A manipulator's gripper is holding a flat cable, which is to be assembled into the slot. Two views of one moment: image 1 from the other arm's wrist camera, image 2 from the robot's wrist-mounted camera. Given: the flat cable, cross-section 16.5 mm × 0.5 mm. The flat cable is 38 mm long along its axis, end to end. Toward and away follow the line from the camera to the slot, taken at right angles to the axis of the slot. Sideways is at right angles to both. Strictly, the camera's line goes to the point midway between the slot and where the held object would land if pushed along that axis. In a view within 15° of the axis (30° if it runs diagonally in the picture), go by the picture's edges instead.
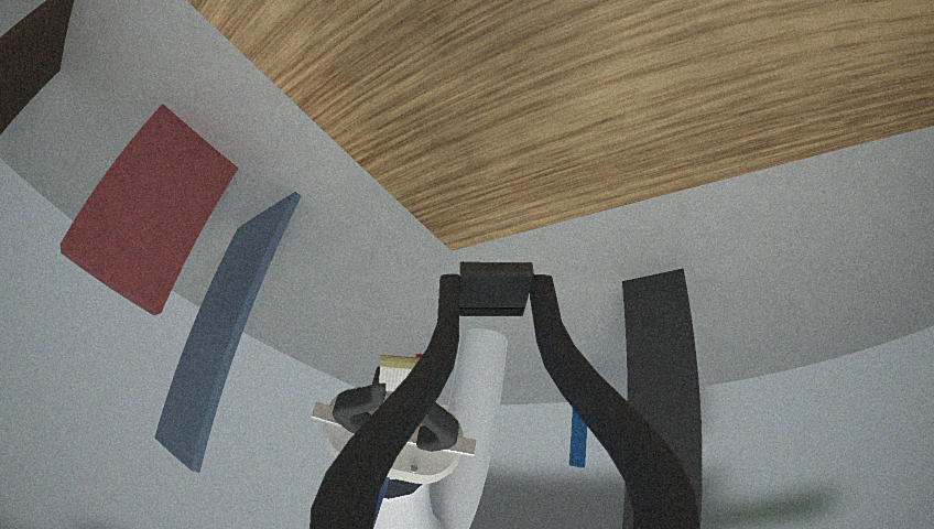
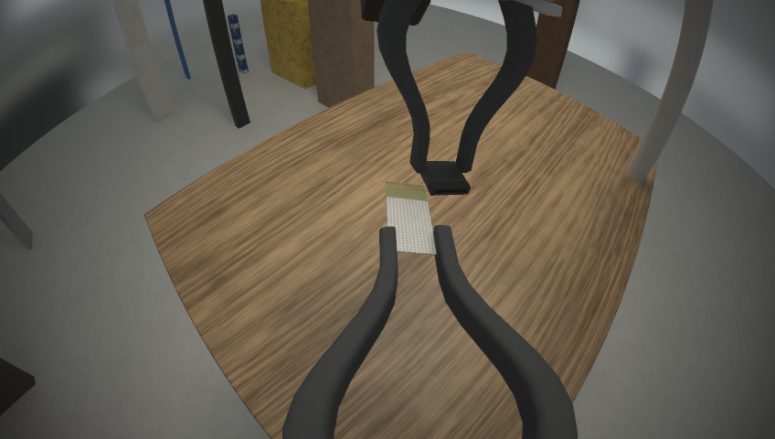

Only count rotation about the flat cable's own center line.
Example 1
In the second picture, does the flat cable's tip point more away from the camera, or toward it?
away
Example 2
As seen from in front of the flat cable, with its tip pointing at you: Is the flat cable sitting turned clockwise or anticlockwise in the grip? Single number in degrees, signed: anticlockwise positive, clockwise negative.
10
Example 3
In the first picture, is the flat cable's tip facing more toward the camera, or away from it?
toward
